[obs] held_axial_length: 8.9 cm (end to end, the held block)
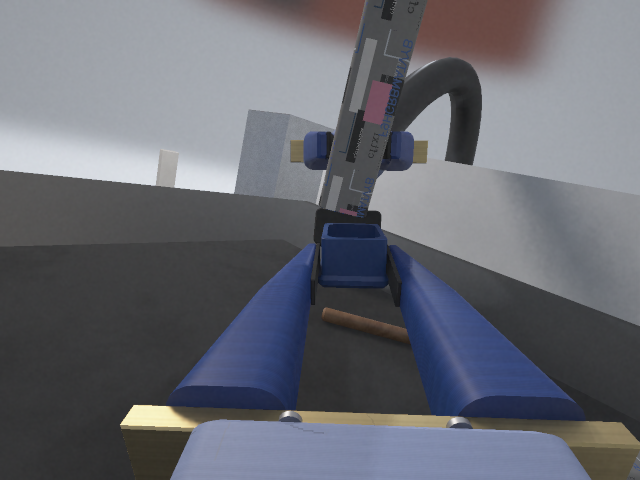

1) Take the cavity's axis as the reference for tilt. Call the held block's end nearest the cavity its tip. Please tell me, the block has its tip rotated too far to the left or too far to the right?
Too far to the left.
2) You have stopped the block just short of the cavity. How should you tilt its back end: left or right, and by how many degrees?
Left, 13°
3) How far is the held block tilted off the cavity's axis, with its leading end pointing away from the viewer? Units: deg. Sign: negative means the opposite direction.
7
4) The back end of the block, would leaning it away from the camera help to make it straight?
Yes
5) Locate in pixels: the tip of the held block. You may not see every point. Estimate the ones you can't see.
(343, 205)
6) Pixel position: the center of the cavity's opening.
(352, 230)
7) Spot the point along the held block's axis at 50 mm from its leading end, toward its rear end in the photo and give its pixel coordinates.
(370, 100)
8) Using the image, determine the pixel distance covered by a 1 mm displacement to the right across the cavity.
2.0
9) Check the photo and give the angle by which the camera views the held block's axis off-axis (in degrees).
75°
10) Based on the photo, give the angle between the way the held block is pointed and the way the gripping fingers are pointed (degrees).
97°
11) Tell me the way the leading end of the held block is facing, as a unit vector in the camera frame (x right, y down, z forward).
[-0.22, 0.91, 0.34]
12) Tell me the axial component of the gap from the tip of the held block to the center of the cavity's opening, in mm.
13.0 mm
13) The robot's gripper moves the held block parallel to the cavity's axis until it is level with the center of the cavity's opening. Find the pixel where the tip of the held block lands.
(342, 230)
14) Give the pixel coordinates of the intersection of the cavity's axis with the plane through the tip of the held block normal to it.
(353, 205)
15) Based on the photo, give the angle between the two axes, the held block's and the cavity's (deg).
15°
